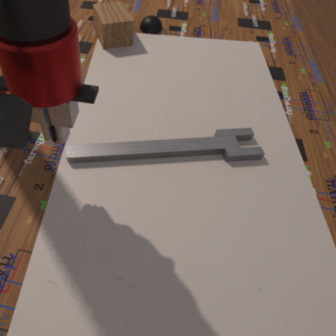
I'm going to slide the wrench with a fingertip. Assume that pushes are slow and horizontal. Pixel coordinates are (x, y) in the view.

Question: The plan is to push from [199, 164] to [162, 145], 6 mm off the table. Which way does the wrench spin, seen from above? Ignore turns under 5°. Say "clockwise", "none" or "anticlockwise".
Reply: none

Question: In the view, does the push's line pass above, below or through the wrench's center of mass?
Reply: Through it

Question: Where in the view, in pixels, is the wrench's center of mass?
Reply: [172, 148]

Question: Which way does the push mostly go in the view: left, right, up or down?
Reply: left
